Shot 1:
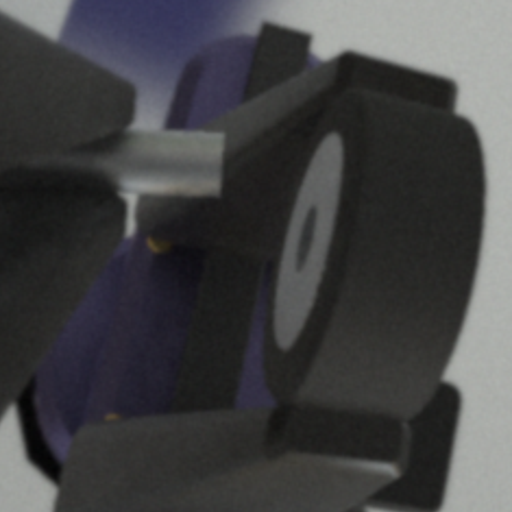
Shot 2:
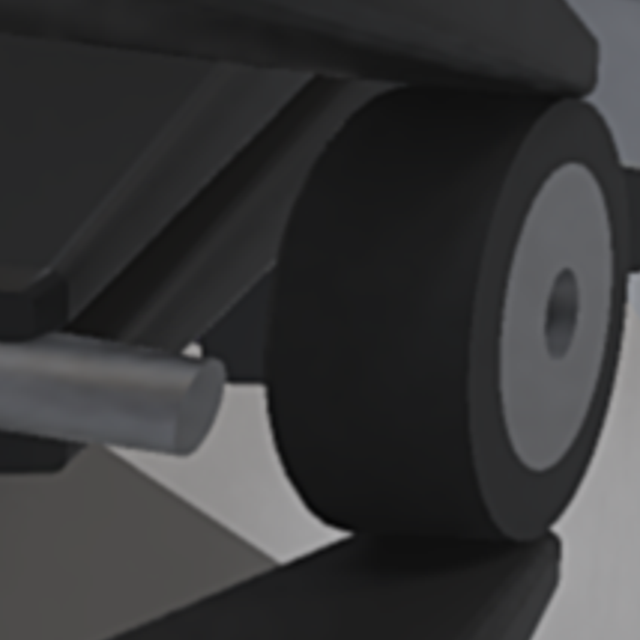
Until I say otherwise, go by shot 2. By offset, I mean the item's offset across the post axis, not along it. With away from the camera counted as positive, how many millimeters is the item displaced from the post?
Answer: 2.2 mm
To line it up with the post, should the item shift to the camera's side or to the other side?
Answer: the camera's side
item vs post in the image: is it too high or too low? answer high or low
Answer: high
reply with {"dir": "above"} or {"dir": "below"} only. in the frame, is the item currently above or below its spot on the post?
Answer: {"dir": "above"}
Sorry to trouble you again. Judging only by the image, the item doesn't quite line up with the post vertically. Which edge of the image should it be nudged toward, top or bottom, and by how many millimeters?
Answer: Bottom, 9.0 mm
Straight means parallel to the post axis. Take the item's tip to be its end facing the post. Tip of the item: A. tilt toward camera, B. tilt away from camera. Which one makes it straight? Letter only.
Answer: A
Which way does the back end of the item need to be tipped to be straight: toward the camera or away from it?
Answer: The back end needs to be tipped away from the camera.
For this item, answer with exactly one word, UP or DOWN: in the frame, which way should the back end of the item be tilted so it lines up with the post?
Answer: DOWN
